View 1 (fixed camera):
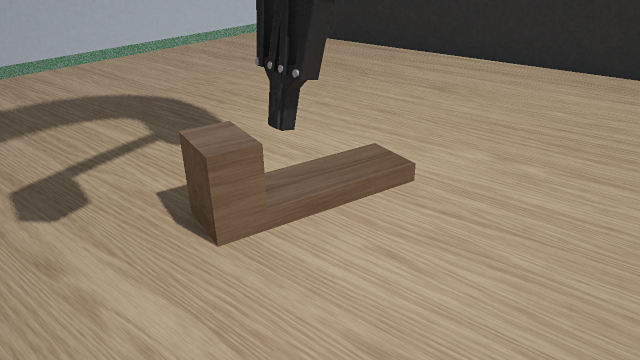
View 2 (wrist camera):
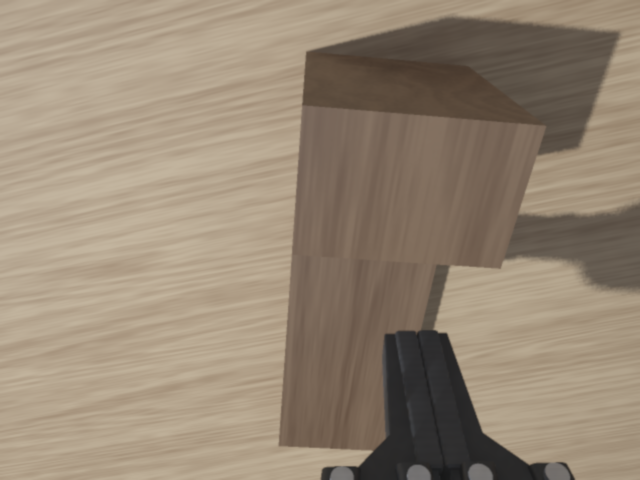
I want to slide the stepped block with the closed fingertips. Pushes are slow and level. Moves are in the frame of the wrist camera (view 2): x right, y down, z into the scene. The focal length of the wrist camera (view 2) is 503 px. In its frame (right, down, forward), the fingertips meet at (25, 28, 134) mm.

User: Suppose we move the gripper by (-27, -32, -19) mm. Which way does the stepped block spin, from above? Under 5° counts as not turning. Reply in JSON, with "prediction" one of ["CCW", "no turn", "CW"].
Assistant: {"prediction": "no turn"}
